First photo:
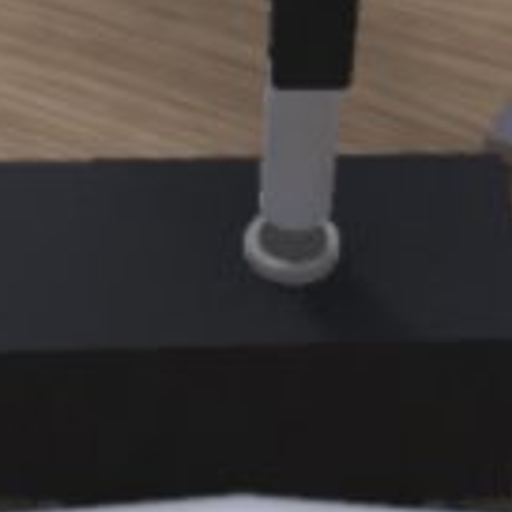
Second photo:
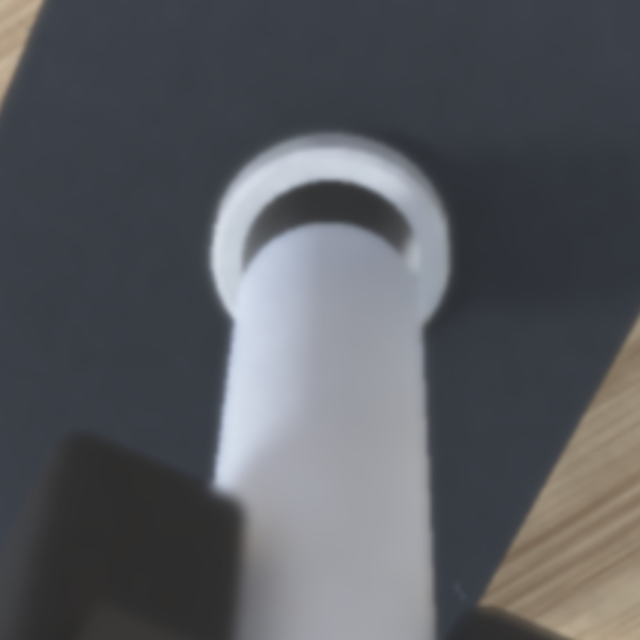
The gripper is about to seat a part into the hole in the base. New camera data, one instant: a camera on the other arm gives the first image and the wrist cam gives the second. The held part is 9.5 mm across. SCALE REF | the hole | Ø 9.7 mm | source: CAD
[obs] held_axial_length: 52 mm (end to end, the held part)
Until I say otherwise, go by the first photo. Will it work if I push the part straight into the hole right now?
Yes. It's lined up and straight, so guide it straight in.
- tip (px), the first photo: [295, 206]
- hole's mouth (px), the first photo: [292, 237]
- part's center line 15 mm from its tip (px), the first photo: [301, 121]
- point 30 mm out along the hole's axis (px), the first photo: [305, 67]
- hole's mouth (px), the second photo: [330, 262]
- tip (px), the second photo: [329, 308]
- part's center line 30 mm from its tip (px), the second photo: [316, 621]
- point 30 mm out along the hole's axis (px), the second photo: [319, 546]
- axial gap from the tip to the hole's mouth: 5.9 mm
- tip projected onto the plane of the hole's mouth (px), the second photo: [330, 261]
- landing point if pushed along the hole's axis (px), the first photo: [292, 237]
